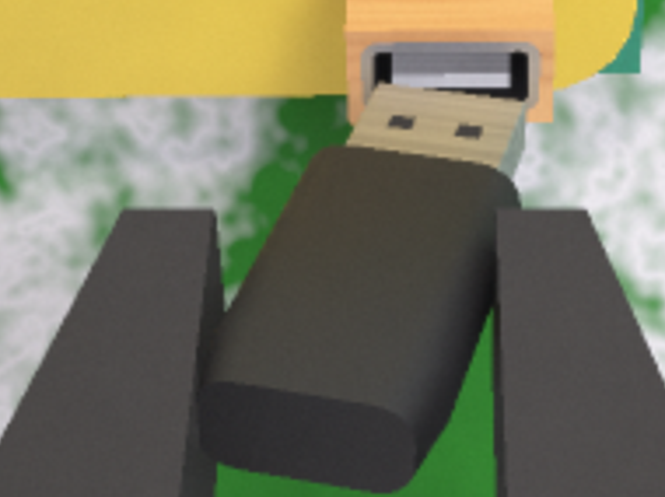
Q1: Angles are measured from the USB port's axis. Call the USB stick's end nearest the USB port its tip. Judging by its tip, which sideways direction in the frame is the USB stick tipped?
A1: Right
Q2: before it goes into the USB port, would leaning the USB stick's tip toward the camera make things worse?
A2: no
